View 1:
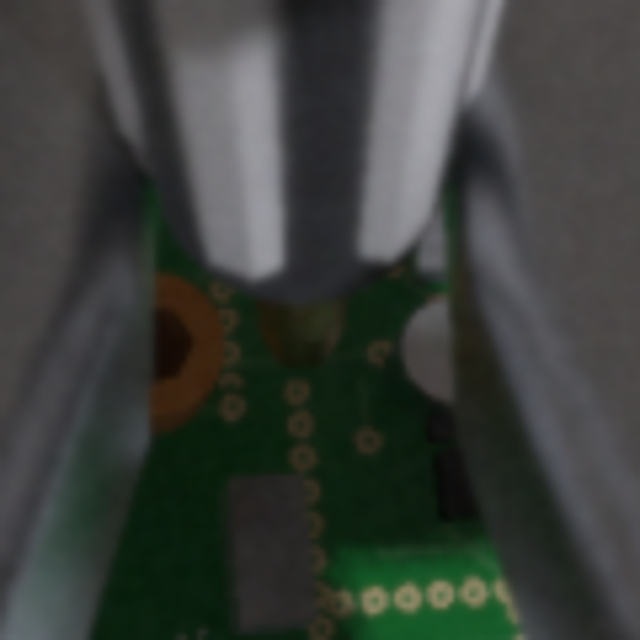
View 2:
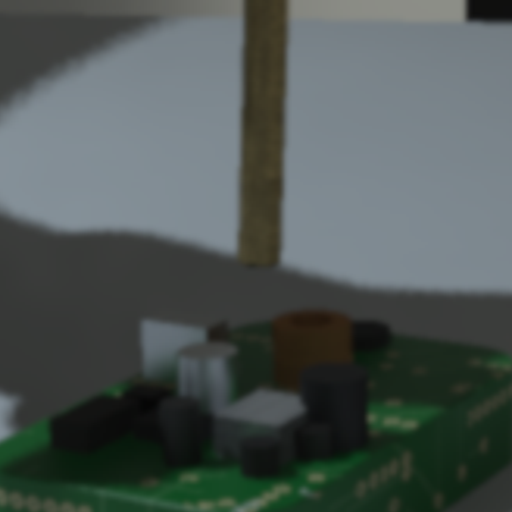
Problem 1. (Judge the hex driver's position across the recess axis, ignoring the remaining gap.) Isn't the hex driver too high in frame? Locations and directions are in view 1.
No

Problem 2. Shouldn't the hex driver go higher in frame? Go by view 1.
Yes

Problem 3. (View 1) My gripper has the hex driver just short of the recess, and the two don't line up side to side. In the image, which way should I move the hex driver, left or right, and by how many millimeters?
Left, 8.6 mm

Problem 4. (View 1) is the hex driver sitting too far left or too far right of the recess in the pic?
too far right

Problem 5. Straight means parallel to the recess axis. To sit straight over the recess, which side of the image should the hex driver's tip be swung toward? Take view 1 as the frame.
Left

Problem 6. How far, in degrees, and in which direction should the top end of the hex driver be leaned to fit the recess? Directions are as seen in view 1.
7° to the right

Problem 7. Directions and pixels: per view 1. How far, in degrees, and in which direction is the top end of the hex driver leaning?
7° to the left
